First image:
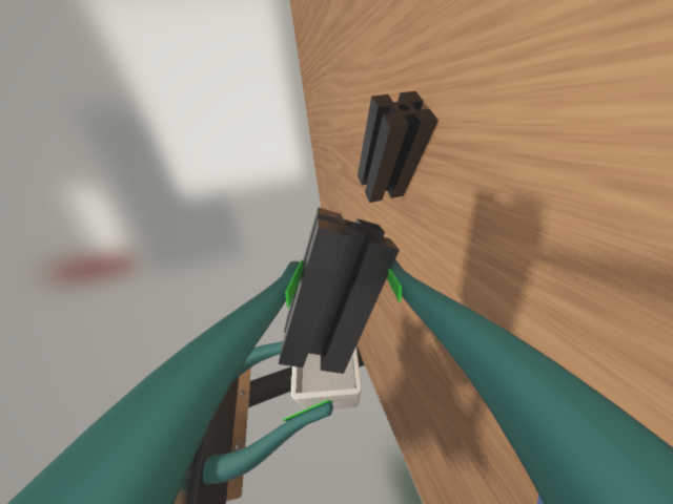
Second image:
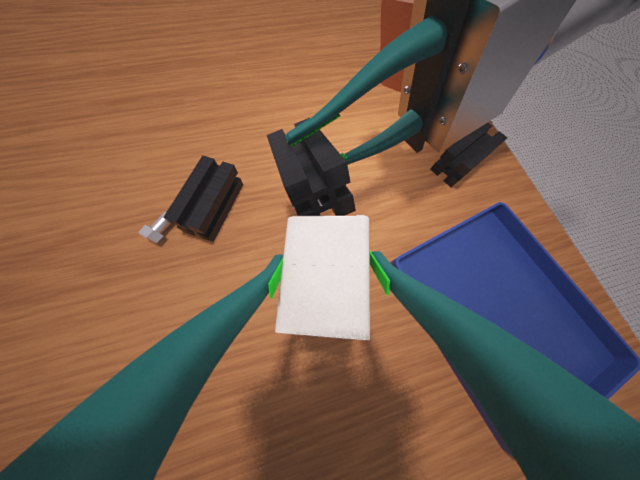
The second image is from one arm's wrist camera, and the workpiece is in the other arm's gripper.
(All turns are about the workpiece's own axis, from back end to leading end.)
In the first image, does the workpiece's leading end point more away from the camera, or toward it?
away

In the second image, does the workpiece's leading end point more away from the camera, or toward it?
toward

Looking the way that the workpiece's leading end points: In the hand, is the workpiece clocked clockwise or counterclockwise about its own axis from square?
counterclockwise
